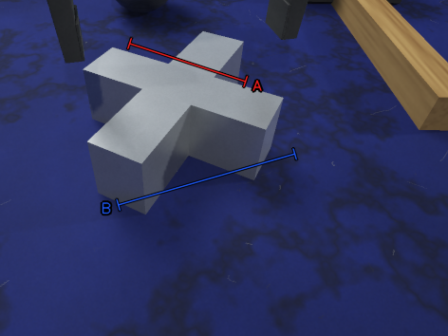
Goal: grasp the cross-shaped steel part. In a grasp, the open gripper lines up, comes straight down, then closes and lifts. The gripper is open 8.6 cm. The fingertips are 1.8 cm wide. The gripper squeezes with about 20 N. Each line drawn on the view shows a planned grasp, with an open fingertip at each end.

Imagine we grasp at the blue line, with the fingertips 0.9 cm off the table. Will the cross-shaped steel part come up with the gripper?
No
